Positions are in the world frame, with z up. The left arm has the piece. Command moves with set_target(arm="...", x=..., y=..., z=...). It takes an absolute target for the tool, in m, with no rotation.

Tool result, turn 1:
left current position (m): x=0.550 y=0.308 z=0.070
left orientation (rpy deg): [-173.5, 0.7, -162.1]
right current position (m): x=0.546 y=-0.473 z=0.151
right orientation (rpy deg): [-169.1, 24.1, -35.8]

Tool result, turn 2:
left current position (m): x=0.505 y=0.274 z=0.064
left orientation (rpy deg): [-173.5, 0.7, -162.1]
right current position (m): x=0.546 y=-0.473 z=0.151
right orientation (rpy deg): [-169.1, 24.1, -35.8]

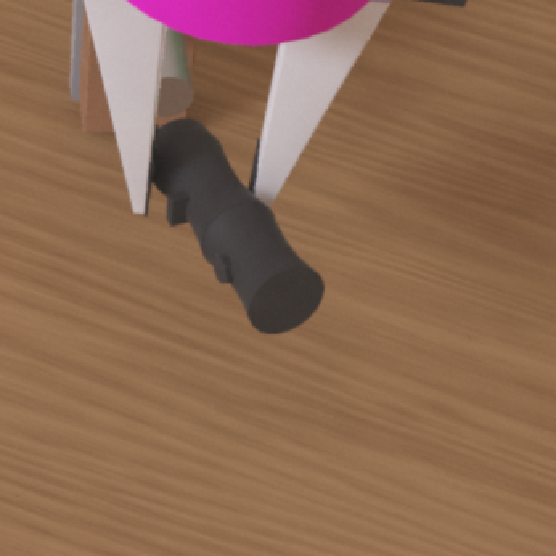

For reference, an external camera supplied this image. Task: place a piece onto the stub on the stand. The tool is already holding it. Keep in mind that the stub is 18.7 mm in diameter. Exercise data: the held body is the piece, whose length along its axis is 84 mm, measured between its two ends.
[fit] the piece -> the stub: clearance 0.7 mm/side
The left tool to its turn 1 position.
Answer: set_target(arm="left", x=0.550, y=0.308, z=0.070)
